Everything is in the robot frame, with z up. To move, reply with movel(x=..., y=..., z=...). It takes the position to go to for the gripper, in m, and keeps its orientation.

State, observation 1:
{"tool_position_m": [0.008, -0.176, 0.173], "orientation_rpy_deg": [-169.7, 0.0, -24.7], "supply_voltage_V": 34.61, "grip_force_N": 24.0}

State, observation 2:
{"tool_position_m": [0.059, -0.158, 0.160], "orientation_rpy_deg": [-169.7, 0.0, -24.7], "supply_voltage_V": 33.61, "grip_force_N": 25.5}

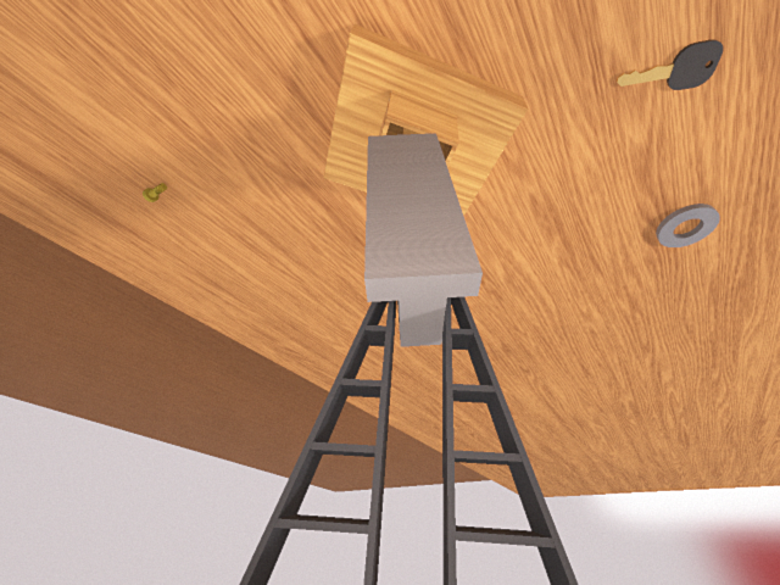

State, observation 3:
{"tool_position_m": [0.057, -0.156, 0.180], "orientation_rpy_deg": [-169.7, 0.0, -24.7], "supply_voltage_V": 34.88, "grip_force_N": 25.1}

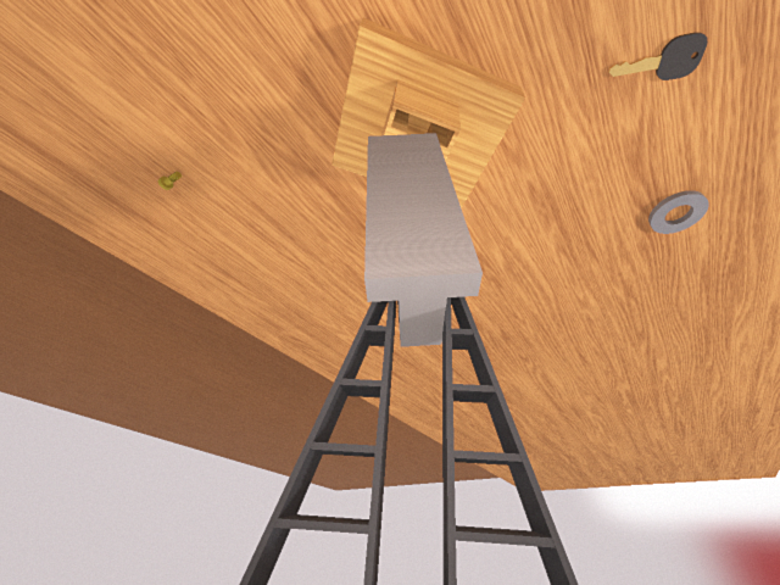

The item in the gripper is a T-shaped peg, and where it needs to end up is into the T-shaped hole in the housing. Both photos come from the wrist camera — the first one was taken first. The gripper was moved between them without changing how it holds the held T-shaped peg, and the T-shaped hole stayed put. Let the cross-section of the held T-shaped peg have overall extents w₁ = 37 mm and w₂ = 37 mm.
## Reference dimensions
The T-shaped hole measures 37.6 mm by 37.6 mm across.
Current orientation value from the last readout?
[-169.7, 0.0, -24.7]
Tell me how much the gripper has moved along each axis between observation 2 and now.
[-0.002, 0.002, 0.020]
